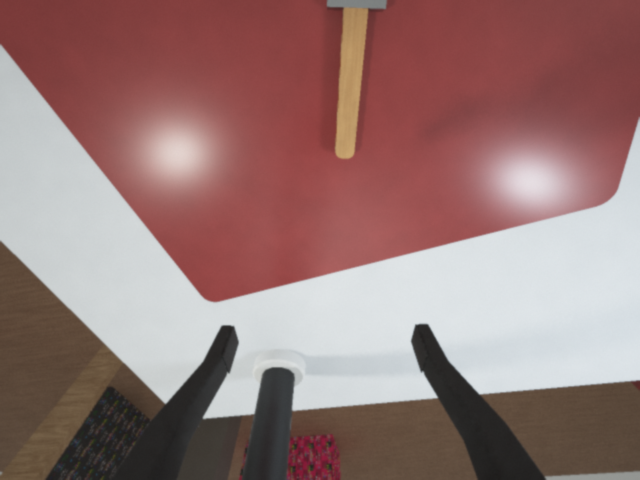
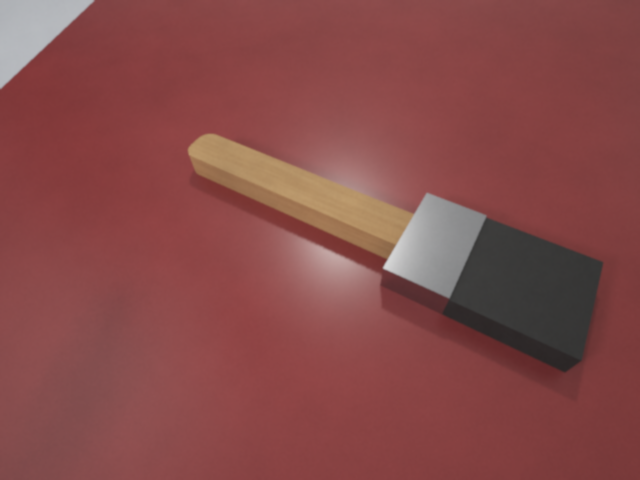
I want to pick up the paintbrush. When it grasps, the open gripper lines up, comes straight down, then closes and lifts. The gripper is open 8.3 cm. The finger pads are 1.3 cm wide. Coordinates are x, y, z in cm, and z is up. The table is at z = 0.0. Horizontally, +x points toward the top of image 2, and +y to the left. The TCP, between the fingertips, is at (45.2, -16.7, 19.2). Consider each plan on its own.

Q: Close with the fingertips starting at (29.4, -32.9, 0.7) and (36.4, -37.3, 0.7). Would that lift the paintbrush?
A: No

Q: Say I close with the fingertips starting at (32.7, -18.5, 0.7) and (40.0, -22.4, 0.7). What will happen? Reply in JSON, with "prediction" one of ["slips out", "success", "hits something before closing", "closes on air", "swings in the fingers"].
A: {"prediction": "hits something before closing"}

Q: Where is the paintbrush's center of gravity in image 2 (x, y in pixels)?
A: (398, 235)

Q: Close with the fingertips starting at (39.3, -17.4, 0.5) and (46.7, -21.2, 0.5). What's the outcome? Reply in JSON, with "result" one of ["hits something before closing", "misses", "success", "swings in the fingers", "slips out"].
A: {"result": "success"}

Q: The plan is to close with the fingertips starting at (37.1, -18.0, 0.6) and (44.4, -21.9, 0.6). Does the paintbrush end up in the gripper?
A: Yes.

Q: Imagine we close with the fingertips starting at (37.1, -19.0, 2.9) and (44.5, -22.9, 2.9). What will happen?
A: The fingers miss it, and close on air.

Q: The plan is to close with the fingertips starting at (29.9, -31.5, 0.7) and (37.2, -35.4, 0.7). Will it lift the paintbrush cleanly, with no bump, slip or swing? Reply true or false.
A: true

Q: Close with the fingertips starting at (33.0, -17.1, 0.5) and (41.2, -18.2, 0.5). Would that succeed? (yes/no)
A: no

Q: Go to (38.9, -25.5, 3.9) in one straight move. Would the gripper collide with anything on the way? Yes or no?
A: No
